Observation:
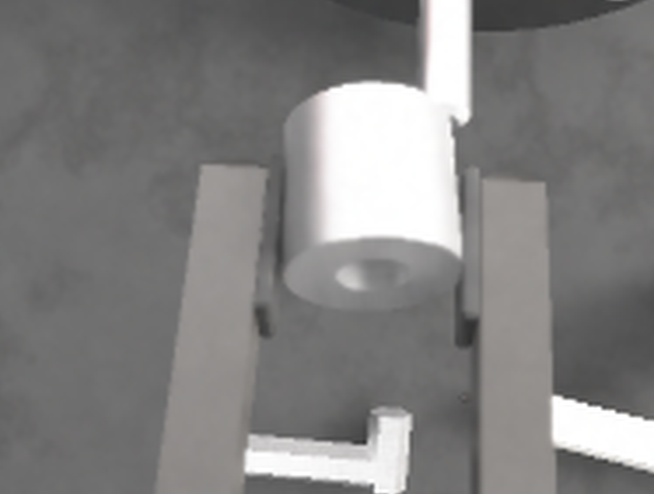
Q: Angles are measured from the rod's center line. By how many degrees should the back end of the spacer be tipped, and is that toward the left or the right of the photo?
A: 5.1°, toward the left.
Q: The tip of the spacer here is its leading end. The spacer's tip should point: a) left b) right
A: b
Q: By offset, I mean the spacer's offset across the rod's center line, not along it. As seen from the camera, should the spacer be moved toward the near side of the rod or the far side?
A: far
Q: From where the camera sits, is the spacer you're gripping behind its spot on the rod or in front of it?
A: In front
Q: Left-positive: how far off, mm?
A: 9.0 mm
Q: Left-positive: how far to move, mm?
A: -9.0 mm
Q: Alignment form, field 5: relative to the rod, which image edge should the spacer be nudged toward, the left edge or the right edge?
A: Right edge
